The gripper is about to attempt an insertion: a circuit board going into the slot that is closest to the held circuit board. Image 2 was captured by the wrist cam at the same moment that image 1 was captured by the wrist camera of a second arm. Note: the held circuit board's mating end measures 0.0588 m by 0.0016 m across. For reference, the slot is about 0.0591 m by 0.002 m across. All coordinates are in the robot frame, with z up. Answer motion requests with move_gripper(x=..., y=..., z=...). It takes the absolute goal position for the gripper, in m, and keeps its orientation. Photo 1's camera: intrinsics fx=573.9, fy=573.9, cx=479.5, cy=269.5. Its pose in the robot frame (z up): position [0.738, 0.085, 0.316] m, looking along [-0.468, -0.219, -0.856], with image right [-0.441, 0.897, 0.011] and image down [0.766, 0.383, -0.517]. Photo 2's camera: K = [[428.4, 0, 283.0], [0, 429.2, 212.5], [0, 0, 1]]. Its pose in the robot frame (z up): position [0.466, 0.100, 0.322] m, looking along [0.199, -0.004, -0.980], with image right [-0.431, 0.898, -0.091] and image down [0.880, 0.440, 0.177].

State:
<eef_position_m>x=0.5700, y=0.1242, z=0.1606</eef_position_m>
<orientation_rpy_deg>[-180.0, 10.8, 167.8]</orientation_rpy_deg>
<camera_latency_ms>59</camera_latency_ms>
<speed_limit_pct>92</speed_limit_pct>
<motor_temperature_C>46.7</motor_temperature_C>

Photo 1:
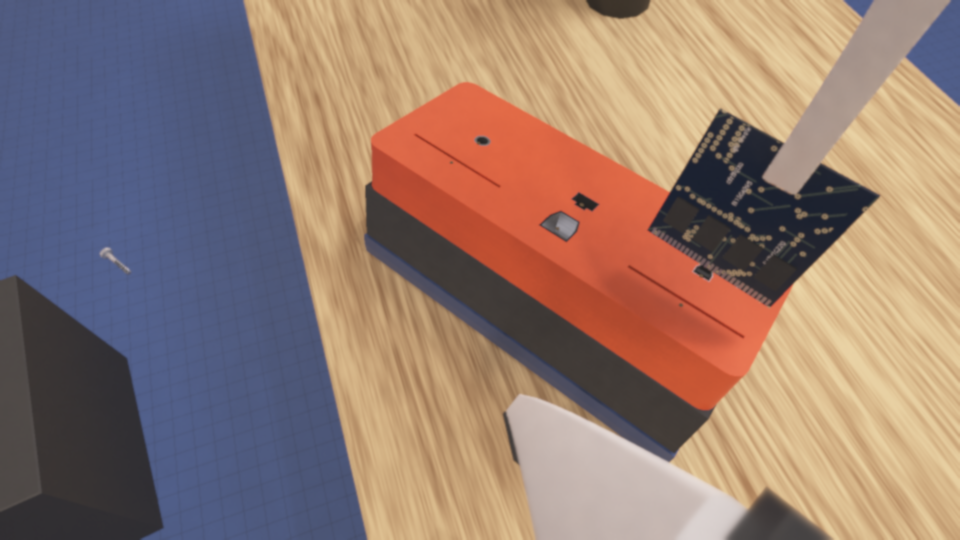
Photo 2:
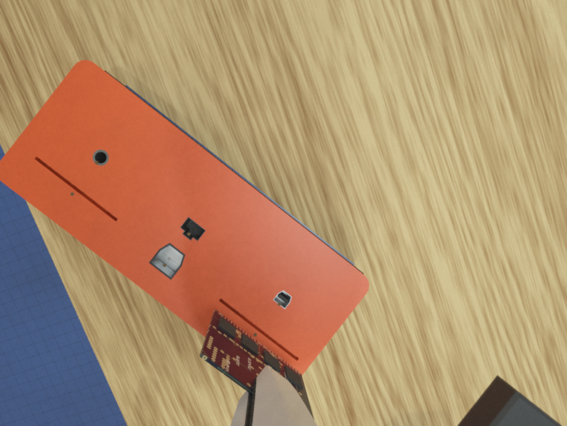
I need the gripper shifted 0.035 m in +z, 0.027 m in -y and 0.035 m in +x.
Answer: move_gripper(x=0.6050, y=0.0972, z=0.1956)
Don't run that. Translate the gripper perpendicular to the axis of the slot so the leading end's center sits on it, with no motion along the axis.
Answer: move_gripper(x=0.5702, y=0.1241, z=0.1606)
